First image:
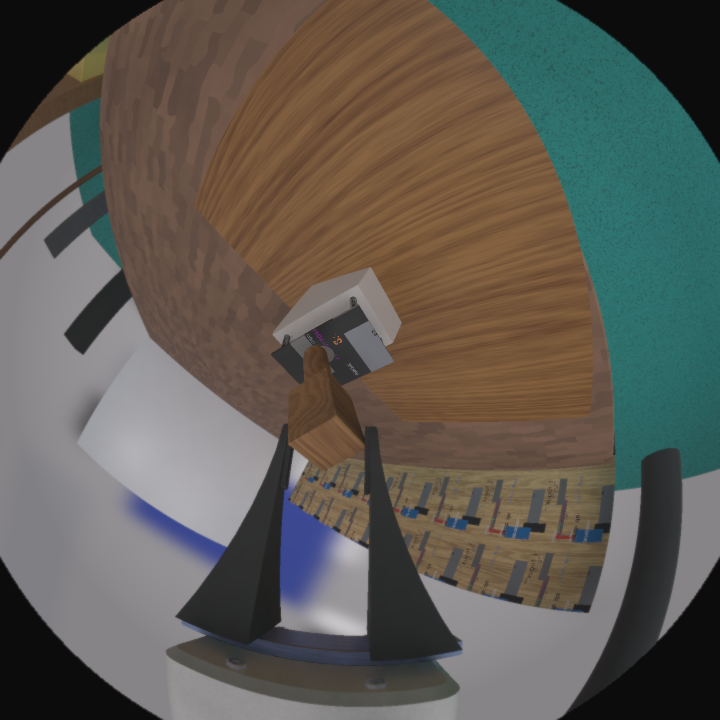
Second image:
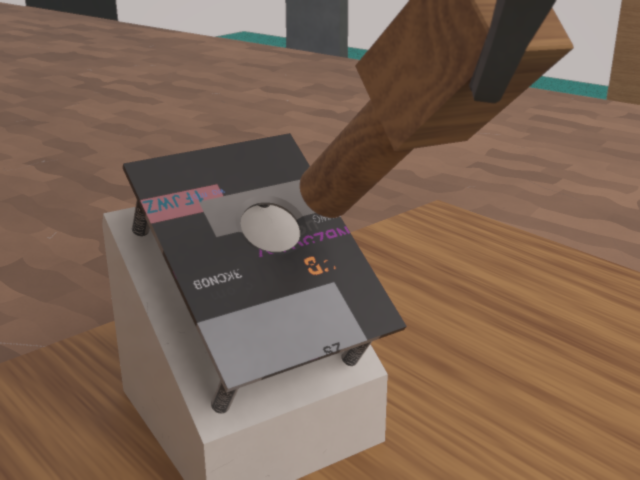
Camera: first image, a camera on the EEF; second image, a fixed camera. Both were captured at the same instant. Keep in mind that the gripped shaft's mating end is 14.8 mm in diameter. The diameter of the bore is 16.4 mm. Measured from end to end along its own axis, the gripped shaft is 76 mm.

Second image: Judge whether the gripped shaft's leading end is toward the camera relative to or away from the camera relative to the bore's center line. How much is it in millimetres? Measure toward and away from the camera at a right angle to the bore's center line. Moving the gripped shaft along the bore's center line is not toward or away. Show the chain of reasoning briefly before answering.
The second image: tip at (322, 195), bore at (271, 224)
The first image: tip at (315, 355), bore at (322, 356)
Let g be the gap along the axis, d the offset away from the second image's camera, and s the offset to the right in the second image
s ≈ 9.2 mm
In the second image it looks 11.8 mm out along the axis: 0.64 g + 0.77 d - 0.03 s = 11.8
In the first image it looks -4.5 mm across the axis (right is positive): -0.99 d + 0.13 s = -4.5
Solving: g = 11.9 mm, d = 5.8 mm
So: Away, 5.8 mm
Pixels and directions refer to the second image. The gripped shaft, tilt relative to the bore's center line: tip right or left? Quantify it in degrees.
Left, 13°
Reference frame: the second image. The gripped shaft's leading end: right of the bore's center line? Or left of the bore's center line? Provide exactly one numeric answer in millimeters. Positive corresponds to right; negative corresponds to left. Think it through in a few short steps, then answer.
Tip at (322, 195), bore at (271, 224)
Gap along the axis ≈ 11.8 mm
Pushed straight in, it lands at (309, 222)
Its miss has a component of 34.5 px right
Scale that way ≈ 3.73 px/mm
Offset = 34.5 / 3.73 = 9.2 mm
So: +9.2
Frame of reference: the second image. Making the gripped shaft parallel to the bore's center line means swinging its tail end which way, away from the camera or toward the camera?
Away
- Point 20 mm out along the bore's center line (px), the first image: (321, 376)
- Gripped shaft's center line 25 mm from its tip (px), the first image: (317, 376)
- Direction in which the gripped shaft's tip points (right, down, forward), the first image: [-0.21, -0.45, 0.87]
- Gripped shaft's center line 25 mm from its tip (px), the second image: (371, 145)
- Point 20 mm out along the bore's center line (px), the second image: (290, 175)
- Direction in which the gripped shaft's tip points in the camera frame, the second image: [-0.46, 0.42, 0.78]
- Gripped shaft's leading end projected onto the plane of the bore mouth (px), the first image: (316, 344)
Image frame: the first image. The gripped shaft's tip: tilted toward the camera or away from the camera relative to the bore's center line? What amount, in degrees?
Away, 12°
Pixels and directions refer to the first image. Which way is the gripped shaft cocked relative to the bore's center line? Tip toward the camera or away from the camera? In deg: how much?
Away, 12°
